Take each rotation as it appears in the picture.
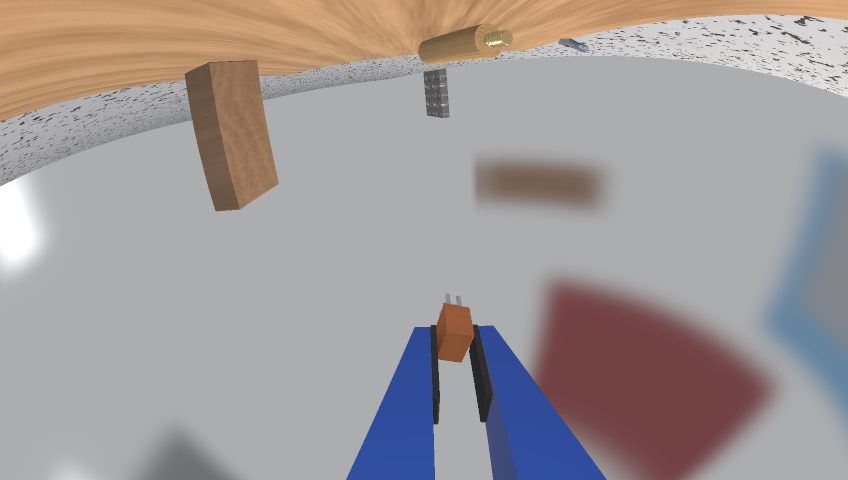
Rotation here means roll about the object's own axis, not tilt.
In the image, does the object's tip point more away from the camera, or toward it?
Away
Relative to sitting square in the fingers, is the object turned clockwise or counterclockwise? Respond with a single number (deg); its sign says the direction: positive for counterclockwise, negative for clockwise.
-14.0
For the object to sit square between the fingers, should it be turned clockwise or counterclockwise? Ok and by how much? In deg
Counterclockwise, 14.0°
